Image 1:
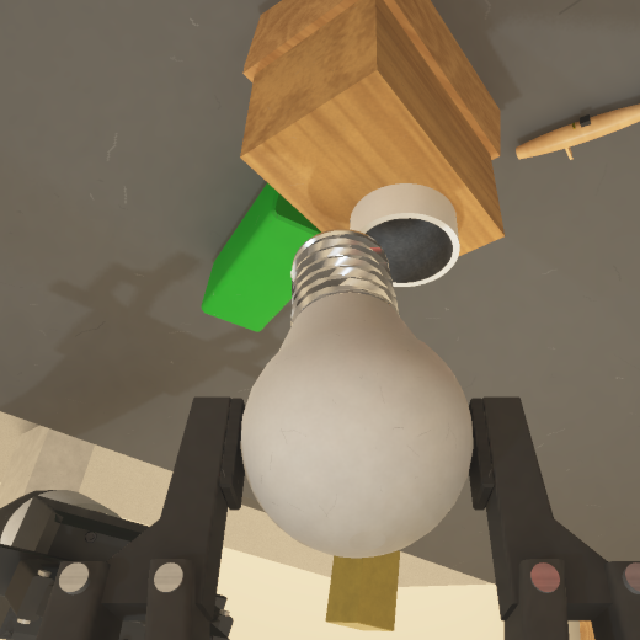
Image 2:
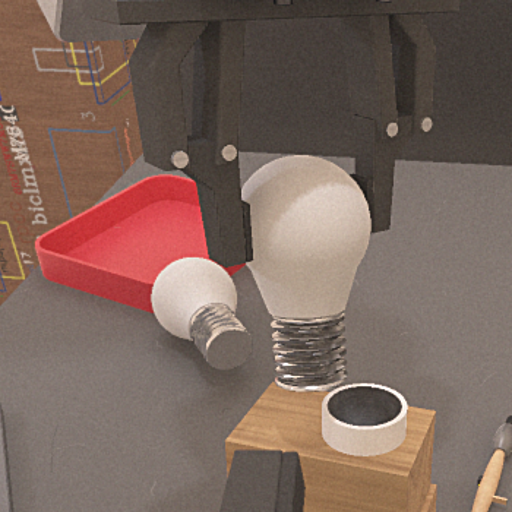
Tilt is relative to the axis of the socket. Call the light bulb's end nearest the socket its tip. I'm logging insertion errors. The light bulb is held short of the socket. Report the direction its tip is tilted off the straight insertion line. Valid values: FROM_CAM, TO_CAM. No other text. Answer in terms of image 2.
TO_CAM

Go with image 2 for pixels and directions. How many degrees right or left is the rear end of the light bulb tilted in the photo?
3° left.

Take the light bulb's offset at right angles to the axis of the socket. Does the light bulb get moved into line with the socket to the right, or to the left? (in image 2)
right

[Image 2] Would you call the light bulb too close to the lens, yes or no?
Yes
